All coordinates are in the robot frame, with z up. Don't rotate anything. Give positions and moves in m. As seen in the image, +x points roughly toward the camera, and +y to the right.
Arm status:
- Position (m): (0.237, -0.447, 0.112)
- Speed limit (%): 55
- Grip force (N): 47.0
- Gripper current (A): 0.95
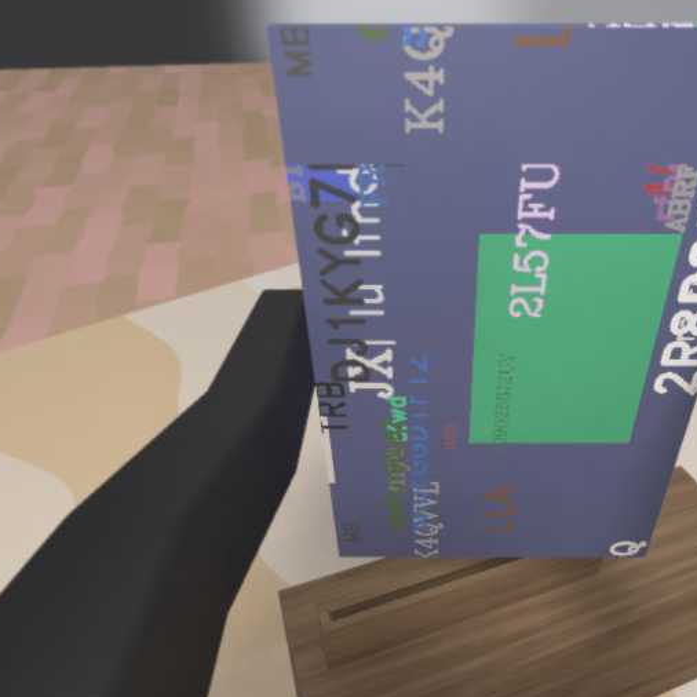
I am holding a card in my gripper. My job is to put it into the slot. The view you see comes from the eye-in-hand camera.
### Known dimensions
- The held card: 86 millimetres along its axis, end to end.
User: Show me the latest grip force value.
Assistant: 47.0 N

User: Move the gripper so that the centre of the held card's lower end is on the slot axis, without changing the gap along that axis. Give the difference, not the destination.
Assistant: (-0.005, -0.003, 0.000)

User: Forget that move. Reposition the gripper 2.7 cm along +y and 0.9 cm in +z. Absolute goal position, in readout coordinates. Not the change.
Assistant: (0.237, -0.420, 0.121)
